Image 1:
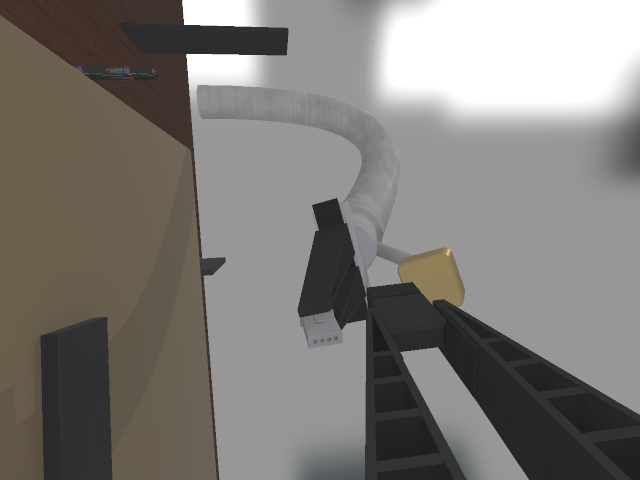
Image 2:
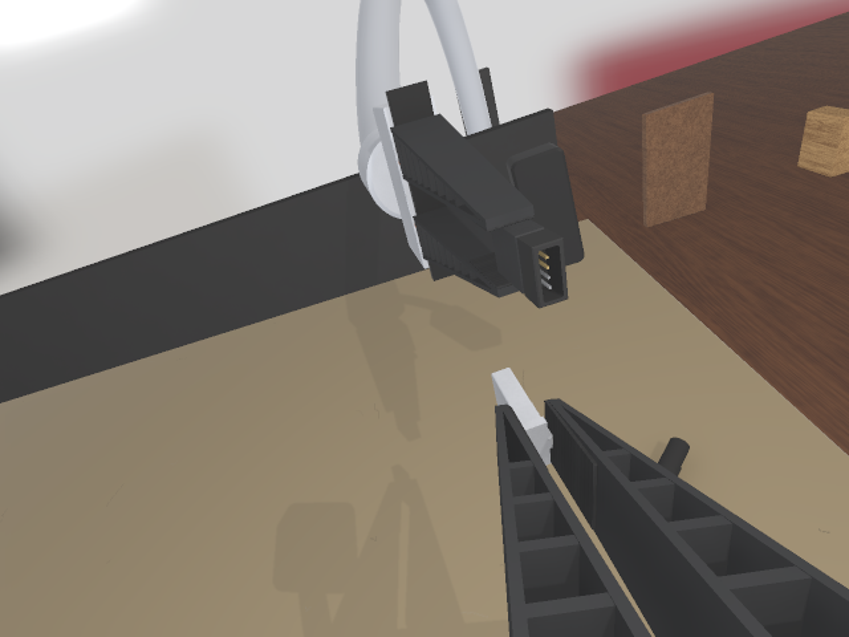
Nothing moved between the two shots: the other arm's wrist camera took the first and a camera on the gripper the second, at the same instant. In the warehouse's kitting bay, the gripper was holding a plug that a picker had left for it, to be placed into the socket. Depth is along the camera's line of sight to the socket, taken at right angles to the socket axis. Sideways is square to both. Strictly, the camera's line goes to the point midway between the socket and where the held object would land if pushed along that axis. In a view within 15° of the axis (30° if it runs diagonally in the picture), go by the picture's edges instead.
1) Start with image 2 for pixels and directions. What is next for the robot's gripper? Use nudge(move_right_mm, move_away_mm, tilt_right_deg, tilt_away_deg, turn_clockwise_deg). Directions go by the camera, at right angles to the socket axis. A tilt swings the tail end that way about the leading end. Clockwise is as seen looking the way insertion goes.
nudge(30.5, -14.5, 4, -6, 2)
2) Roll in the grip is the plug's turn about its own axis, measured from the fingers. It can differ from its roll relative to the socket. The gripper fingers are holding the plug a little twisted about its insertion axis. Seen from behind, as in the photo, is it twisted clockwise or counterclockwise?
Counterclockwise
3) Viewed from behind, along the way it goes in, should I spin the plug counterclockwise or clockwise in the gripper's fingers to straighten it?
clockwise
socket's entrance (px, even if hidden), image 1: [389, 294]
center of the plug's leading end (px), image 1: [325, 340]
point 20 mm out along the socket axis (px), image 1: [378, 276]
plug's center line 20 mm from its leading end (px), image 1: [317, 318]
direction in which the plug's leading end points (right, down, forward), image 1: [0.19, 0.23, -0.95]
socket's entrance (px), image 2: [551, 274]
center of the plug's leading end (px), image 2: [503, 388]
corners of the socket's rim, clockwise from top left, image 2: [537, 251], [559, 244], [563, 296], [543, 303]
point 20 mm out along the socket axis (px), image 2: [593, 305]
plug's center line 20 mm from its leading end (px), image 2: [534, 443]
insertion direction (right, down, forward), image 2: [-0.22, -0.43, 0.87]
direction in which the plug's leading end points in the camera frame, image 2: [-0.24, -0.54, 0.80]
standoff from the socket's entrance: 4.9 mm
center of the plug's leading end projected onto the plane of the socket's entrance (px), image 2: [497, 378]
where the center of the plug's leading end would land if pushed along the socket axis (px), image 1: [326, 347]
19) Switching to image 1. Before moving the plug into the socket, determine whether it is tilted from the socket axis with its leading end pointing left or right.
right
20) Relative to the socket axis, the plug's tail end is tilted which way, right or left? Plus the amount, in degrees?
left, 7°
